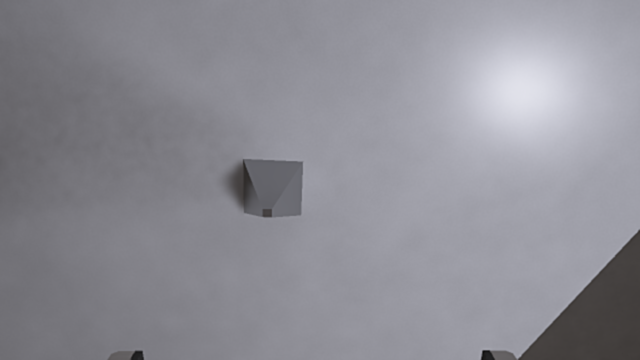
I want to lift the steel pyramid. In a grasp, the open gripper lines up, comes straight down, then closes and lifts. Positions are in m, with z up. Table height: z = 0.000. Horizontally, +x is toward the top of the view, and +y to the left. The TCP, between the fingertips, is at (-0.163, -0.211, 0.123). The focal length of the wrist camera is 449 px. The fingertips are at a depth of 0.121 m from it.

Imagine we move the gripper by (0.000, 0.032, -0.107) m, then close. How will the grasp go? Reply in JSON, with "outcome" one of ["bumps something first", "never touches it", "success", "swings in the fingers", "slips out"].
{"outcome": "success"}
